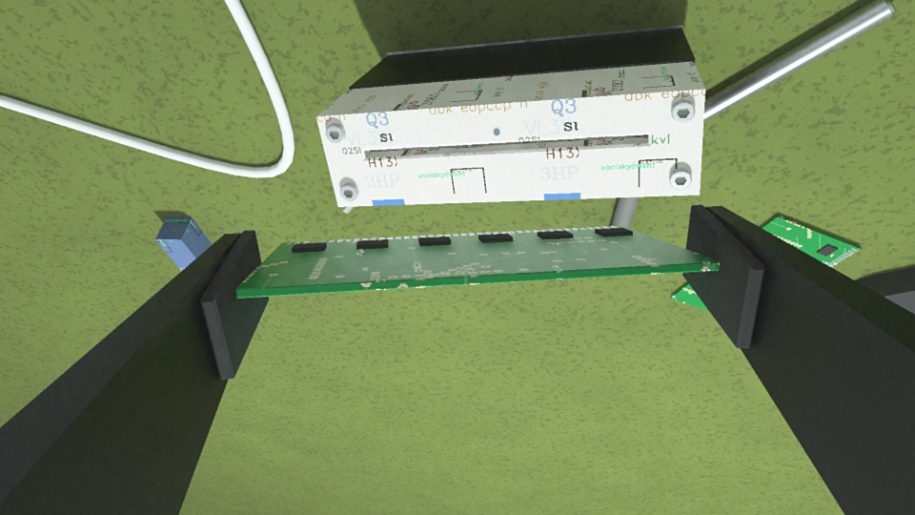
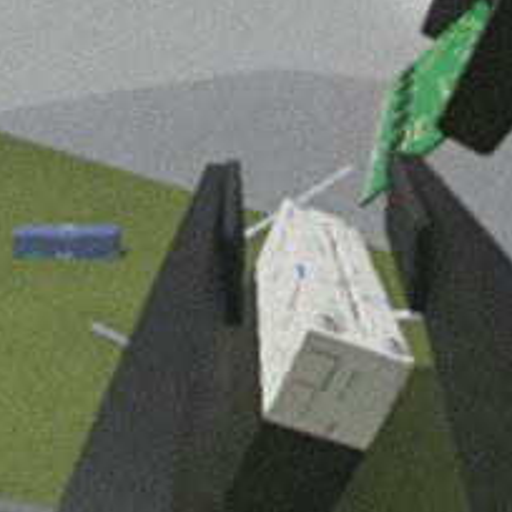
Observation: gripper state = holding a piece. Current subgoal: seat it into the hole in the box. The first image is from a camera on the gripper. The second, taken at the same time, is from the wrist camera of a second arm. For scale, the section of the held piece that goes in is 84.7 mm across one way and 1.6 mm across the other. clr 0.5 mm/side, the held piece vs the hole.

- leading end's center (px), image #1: [456, 237]
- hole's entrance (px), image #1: [498, 147]
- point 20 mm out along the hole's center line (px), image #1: [487, 174]
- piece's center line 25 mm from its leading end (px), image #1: [469, 254]
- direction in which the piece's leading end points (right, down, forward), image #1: [-0.11, -0.18, 0.98]
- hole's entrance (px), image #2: [342, 266]
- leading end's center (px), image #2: [375, 139]
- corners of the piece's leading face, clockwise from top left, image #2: [384, 90], [387, 93], [364, 205], [359, 201]
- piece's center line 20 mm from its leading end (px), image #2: [420, 100]
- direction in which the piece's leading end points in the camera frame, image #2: [-0.65, 0.57, 0.50]
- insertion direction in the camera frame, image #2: [-0.39, 0.89, 0.25]
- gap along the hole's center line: 42.8 mm
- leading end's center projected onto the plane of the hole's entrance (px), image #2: [322, 254]
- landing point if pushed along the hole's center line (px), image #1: [485, 170]

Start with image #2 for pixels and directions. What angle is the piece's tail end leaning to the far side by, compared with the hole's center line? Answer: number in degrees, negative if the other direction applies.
-16

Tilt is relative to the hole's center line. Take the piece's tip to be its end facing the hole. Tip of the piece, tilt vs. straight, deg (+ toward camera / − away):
-16°

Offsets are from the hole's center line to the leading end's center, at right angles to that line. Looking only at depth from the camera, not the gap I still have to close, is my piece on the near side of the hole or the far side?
It's on the far side.

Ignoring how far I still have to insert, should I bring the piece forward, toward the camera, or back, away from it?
I should bring it forward.

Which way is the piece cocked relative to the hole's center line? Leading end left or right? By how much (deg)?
23 deg left

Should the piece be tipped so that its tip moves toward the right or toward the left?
Its tip should move toward the right.

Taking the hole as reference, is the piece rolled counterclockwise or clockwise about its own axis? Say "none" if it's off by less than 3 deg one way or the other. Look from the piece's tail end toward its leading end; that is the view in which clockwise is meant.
clockwise

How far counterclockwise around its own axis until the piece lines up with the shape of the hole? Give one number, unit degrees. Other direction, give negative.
5
